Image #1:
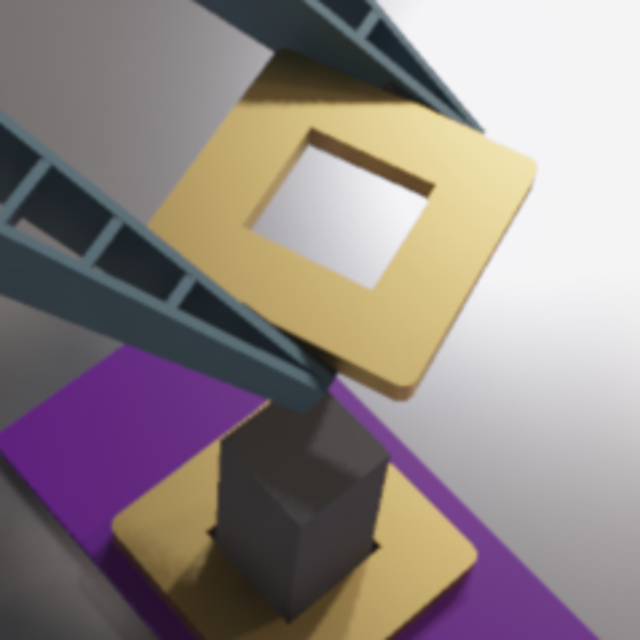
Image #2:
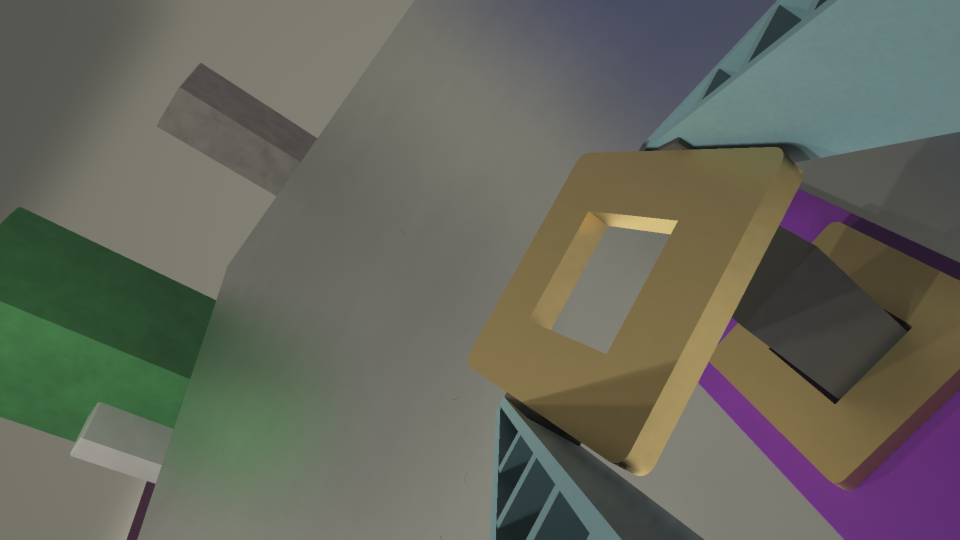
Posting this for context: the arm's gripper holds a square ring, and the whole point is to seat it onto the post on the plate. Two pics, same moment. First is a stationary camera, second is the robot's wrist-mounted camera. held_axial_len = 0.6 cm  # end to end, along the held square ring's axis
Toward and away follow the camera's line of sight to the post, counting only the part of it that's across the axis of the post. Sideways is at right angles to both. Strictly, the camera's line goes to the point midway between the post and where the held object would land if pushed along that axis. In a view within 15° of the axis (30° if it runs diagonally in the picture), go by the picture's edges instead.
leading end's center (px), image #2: (617, 289)
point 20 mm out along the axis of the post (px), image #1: (312, 394)
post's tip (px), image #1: (305, 447)
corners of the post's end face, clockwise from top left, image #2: (750, 209), (817, 246), (742, 326), (687, 280)
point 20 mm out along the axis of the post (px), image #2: (694, 221)
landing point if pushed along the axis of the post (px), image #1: (324, 330)
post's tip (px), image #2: (747, 265)
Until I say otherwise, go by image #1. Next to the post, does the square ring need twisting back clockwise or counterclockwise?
clockwise
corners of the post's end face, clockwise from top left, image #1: (219, 440), (309, 372), (391, 454), (300, 526)
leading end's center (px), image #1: (338, 224)
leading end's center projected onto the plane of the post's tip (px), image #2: (730, 367)
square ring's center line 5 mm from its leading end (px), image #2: (600, 277)
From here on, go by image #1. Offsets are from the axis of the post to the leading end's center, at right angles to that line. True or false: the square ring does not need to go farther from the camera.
True
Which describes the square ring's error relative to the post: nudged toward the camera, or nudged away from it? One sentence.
It's nudged away from the camera.
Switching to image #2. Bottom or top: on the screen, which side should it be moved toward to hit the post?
top
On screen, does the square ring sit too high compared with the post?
No
